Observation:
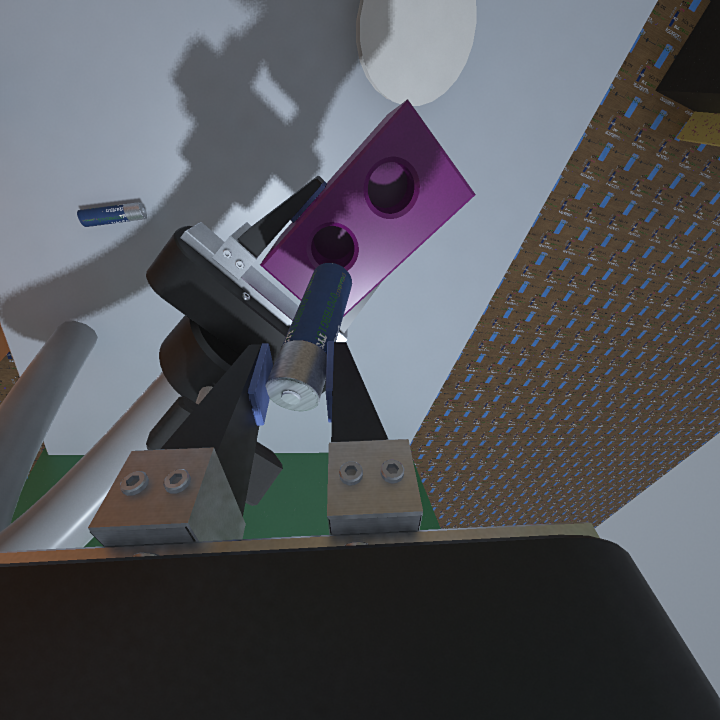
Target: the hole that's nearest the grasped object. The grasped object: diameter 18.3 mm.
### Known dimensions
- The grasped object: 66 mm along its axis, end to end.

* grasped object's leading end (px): [332, 280]
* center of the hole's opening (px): [332, 249]
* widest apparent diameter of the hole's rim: 45 px
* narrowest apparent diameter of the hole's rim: 43 px
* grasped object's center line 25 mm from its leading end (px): [319, 316]
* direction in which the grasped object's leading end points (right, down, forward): [0.16, -0.73, 0.67]
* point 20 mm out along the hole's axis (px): [331, 261]
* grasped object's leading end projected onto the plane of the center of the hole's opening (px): [332, 271]
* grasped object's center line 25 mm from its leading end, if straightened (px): [331, 300]
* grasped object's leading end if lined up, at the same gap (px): [332, 257]

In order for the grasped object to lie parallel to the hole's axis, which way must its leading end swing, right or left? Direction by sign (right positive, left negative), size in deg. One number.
-10

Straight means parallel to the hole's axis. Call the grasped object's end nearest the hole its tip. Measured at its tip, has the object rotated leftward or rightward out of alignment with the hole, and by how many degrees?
Rightward, 10°

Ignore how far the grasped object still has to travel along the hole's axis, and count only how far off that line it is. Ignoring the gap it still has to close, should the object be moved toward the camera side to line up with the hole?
Yes

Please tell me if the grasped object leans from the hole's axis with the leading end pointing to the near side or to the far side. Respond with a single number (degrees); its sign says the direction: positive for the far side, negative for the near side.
-18
